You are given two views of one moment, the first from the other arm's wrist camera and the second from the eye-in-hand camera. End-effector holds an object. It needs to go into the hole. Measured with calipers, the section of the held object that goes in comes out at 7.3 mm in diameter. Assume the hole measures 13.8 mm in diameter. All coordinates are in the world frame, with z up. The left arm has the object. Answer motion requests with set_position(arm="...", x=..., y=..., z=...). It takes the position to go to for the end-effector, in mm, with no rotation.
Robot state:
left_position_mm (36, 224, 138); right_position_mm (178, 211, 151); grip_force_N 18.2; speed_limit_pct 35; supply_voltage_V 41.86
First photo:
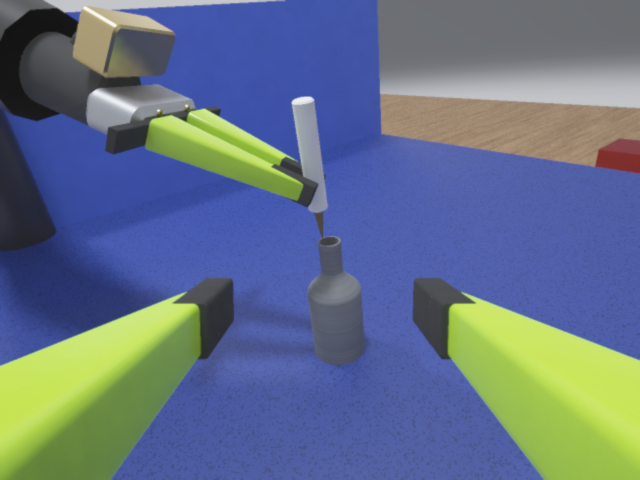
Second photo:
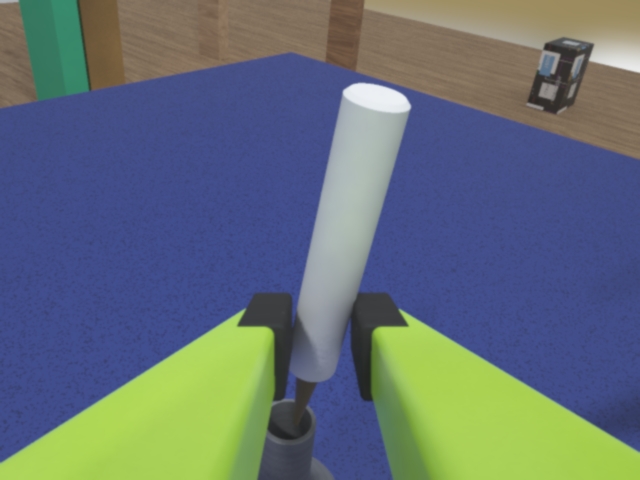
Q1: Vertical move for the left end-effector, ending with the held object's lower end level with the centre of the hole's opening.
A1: set_position(arm="left", x=36, y=224, z=134)
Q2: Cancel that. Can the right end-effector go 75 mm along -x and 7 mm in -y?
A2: set_position(arm="right", x=103, y=204, z=151)
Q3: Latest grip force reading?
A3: 18.2 N
